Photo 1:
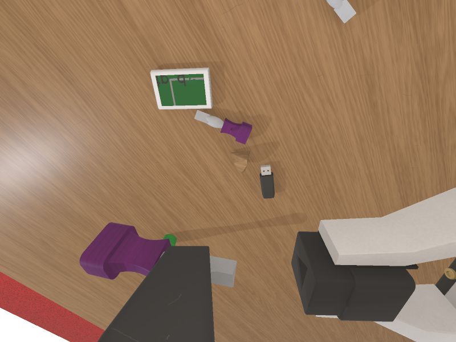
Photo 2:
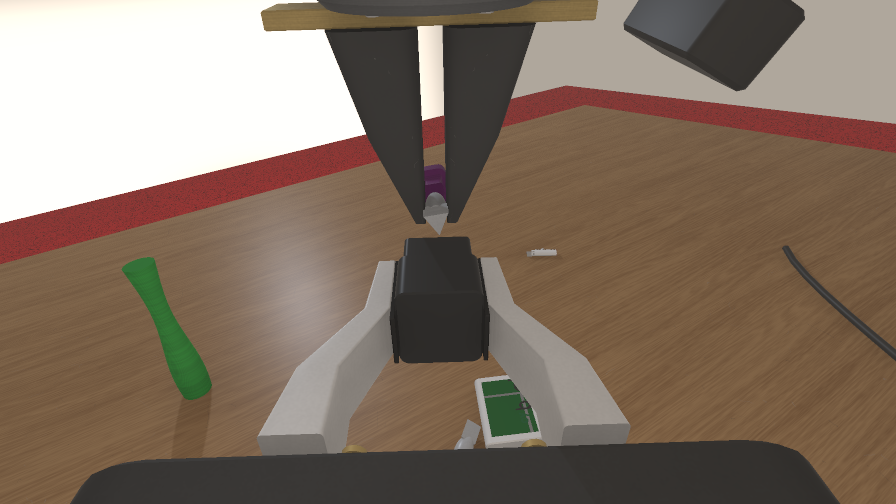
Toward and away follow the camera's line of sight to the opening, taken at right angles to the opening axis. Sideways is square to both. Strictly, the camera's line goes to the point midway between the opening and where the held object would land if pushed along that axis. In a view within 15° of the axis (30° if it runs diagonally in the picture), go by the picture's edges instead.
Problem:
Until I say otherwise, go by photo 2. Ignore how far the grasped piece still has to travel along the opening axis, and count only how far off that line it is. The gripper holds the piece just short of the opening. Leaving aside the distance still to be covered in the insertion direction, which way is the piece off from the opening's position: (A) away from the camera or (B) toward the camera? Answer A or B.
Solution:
B
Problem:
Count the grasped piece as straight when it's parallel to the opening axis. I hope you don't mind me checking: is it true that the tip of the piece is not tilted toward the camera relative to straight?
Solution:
No
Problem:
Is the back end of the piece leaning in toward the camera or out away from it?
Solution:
away
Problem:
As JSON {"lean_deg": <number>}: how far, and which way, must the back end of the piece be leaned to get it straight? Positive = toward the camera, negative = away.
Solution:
{"lean_deg": 11.9}
